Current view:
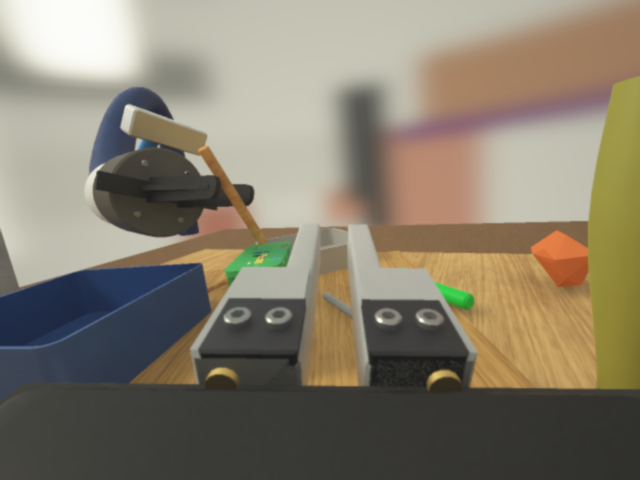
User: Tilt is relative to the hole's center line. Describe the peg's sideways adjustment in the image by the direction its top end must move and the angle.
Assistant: Right, 20°

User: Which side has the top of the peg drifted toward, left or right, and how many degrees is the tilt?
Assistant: Left, 20°

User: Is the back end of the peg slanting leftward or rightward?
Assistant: It slants leftward.

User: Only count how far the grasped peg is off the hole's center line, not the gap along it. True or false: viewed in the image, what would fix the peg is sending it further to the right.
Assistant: False

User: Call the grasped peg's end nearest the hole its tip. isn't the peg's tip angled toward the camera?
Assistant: no

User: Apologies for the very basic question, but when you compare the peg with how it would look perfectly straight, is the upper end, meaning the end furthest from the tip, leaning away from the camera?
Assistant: No

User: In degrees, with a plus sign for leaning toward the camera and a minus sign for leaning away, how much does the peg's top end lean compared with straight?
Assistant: +20°
